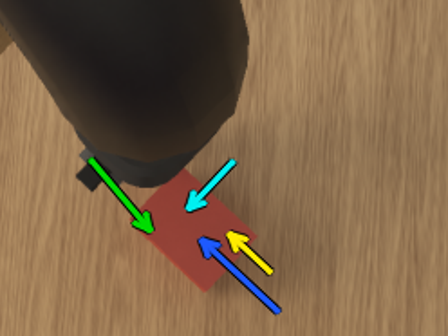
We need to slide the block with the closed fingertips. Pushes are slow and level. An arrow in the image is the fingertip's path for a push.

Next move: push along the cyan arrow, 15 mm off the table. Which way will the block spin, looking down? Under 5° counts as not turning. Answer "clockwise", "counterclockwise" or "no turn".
counterclockwise
